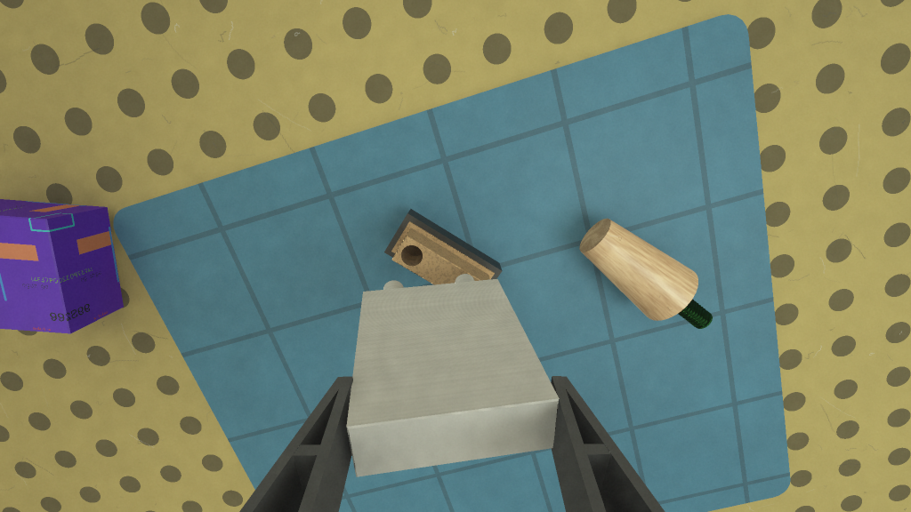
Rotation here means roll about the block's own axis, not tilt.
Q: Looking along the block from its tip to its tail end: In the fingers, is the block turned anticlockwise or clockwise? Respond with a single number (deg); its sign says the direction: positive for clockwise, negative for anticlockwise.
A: +2
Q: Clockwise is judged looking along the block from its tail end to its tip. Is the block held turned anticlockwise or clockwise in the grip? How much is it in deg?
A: 2° anticlockwise
